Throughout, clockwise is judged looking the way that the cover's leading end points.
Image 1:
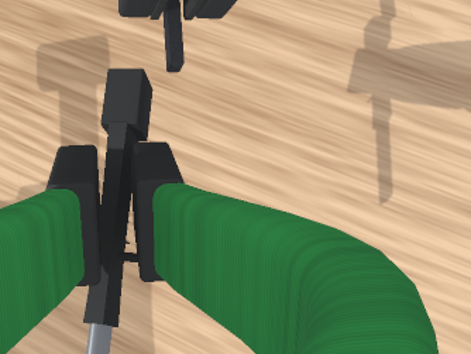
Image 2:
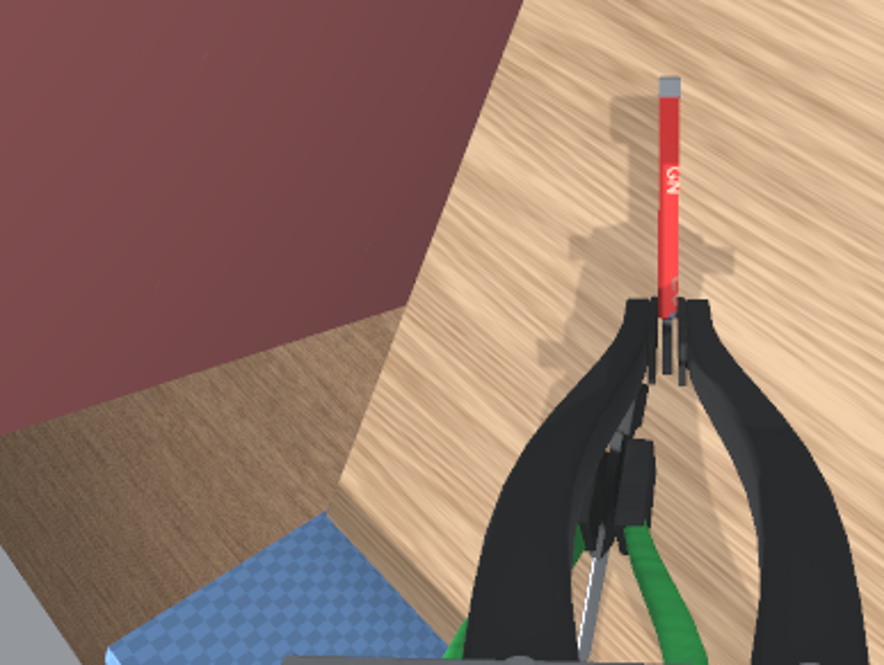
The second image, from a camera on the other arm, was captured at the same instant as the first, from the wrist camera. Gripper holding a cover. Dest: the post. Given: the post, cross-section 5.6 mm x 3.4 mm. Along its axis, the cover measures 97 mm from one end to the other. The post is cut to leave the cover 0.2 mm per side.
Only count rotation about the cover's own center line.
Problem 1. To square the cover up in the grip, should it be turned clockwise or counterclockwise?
clockwise
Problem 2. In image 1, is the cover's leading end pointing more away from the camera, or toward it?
away
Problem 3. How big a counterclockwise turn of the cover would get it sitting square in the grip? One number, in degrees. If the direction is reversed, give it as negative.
-14
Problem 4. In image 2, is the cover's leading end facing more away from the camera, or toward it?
toward
